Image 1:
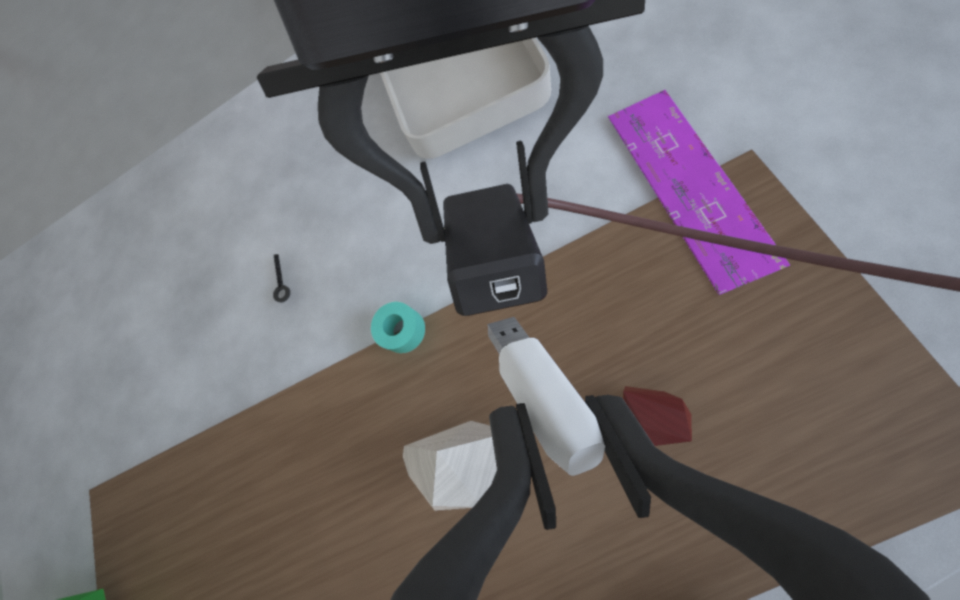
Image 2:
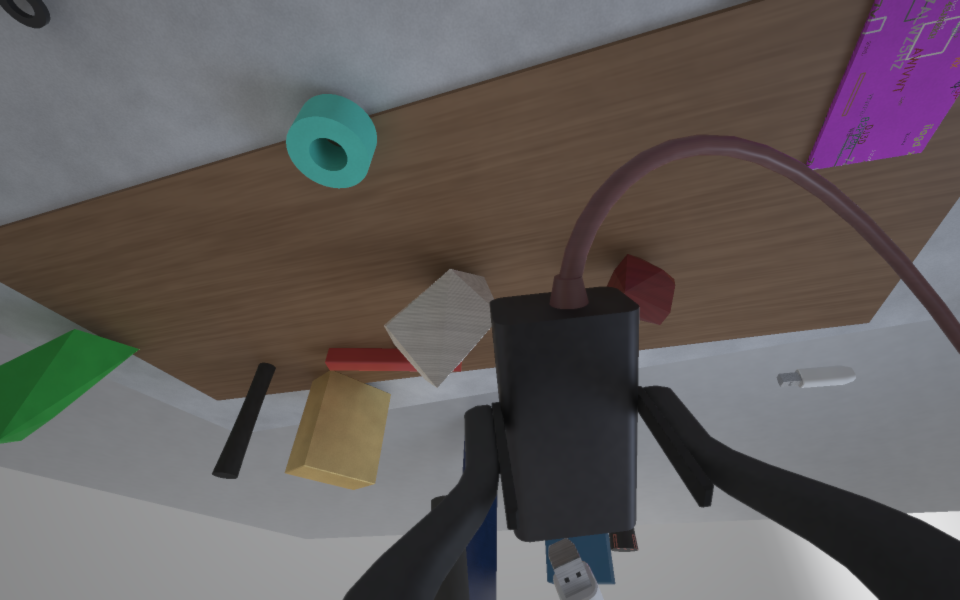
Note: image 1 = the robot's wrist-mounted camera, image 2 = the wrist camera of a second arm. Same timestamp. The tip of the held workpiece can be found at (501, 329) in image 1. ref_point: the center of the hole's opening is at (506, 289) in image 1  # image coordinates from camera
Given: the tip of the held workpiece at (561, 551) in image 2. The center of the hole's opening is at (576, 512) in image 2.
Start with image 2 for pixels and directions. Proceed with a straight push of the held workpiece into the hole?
Not yet. Tilt the held workpiece's tail end 14.7 degrees to the left and 3.8 degrees toward the viewer, pivoting on its tip. Twist it 7.4 degrees anticlockwise, as seen from its tail end. Move the held workpiece 4.5 mm to the right and 1.4 mm toward the viewer. Then slide it straight in.
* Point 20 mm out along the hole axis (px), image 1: (516, 332)
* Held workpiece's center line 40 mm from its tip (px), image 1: (574, 441)
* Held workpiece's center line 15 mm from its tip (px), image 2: (577, 588)
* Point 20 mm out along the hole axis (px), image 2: (579, 570)
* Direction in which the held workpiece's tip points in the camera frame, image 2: [-0.36, -0.88, -0.30]
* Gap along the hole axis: 15.2 mm
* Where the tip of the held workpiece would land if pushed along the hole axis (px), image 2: (559, 507)
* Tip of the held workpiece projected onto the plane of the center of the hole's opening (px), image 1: (494, 298)

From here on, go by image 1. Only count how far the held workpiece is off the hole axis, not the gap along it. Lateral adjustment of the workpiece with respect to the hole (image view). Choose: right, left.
Right
